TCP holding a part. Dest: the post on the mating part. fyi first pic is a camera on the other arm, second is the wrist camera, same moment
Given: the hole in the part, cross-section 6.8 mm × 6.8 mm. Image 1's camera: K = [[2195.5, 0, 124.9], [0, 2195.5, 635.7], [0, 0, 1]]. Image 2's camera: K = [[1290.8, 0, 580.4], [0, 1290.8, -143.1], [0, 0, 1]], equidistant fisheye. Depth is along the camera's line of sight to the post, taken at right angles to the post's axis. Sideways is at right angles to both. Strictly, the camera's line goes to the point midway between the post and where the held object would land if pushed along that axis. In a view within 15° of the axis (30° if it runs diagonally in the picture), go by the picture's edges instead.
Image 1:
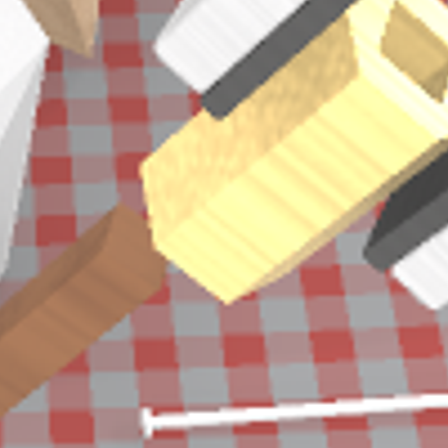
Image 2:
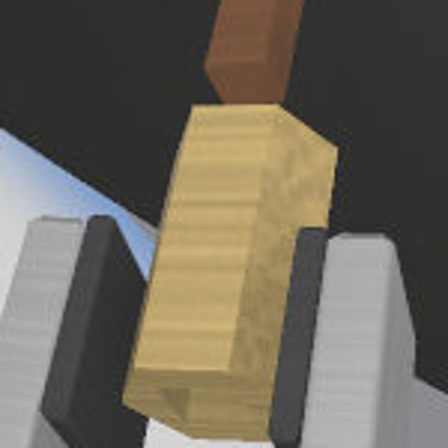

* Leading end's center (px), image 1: (209, 223)
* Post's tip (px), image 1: (139, 245)
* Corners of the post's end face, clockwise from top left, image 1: (118, 200), (175, 240), (160, 291), (102, 251)
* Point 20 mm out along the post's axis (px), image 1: (283, 124)
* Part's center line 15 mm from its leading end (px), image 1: (322, 130)
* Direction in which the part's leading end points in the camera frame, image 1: [-0.57, 0.36, 0.74]
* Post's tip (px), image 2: (244, 84)
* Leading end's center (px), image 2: (256, 148)
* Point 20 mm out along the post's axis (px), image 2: (206, 261)
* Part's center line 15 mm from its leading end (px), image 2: (229, 288)
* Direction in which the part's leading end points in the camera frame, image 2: [0.00, -0.66, 0.75]
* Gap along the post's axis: 7 mm
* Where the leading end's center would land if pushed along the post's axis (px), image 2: (268, 86)
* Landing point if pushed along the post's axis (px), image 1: (158, 265)

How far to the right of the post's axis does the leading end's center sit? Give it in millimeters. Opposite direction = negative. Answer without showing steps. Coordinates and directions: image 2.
2

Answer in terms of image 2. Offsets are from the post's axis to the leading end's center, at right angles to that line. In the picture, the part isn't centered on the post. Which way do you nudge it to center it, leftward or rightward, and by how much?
Leftward, 2 mm

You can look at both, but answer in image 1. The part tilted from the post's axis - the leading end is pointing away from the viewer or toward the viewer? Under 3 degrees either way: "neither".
neither
